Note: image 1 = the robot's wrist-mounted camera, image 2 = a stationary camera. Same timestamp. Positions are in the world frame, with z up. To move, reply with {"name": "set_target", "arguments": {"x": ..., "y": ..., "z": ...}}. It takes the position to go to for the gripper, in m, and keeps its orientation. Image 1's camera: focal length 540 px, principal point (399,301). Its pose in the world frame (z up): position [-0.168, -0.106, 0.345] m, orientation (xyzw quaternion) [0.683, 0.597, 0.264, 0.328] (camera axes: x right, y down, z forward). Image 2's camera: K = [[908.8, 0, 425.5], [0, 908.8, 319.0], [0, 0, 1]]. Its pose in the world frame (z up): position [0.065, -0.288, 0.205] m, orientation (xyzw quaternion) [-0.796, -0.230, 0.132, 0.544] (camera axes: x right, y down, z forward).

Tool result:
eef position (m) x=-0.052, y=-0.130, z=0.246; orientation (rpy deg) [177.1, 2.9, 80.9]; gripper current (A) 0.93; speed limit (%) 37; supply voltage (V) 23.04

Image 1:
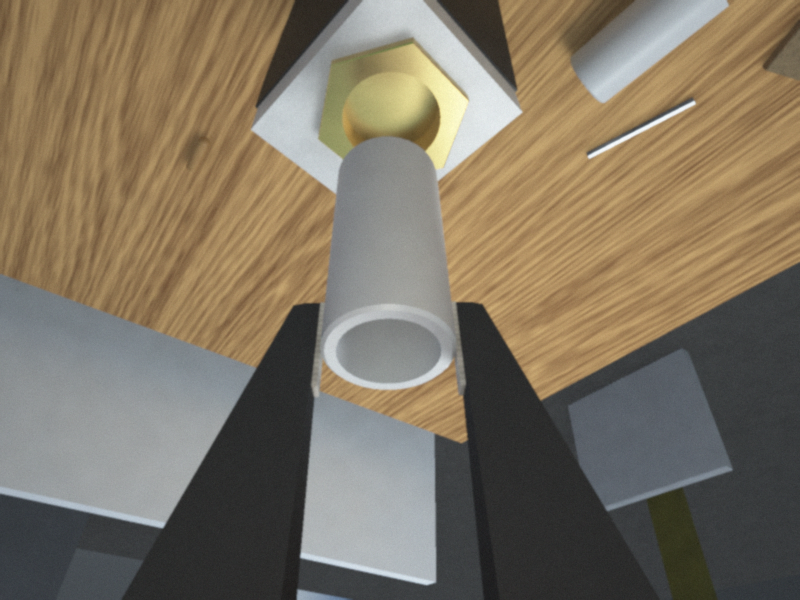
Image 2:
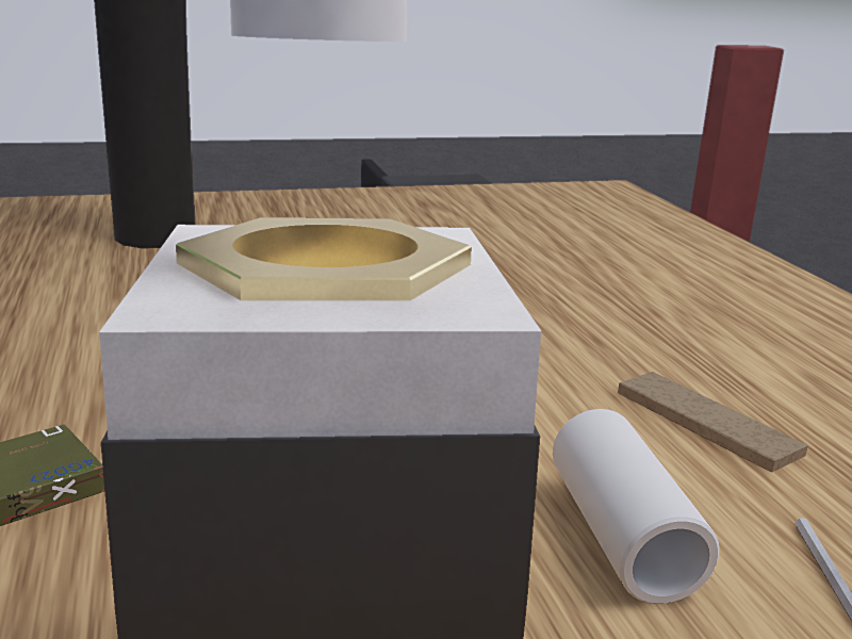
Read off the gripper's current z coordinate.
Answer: 0.246 m

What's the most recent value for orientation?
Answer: [177.1, 2.9, 80.9]

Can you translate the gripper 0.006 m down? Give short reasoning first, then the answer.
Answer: Now at x=-0.052, y=-0.130, z=0.246
Move by x=0.000, y=0.000, z=-0.006
x: -0.052 + 0.000 = -0.052
y: -0.130 + 0.000 = -0.130
z: 0.246 - 0.006 = 0.240
Answer: {"name": "set_target", "arguments": {"x": -0.052, "y": -0.130, "z": 0.240}}
